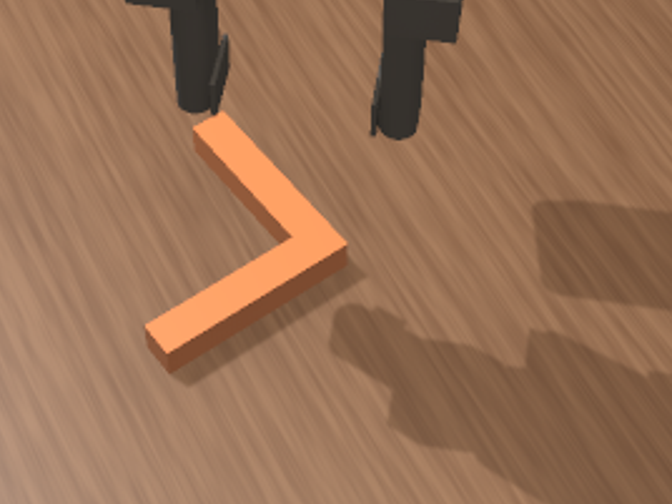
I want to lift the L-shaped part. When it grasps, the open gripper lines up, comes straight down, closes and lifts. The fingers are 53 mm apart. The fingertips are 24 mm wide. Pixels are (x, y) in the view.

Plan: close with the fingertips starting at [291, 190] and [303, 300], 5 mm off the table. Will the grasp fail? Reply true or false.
true
